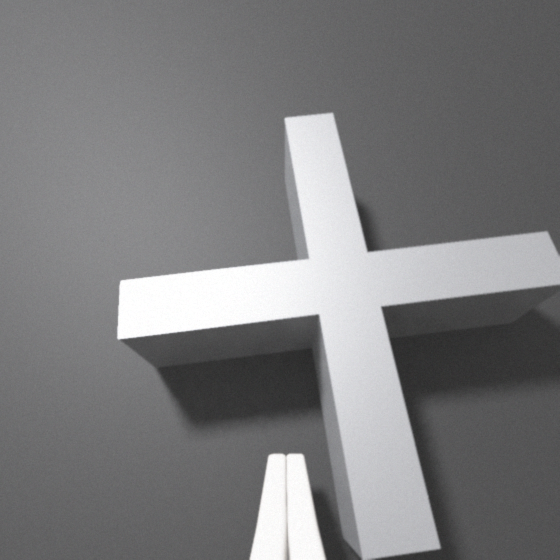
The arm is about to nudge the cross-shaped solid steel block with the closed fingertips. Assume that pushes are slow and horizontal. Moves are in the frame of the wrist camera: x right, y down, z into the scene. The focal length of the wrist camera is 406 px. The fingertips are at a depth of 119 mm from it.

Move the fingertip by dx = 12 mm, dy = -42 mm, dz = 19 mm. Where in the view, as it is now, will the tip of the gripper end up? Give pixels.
(320, 324)

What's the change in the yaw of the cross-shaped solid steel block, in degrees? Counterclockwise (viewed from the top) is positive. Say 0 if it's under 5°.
0
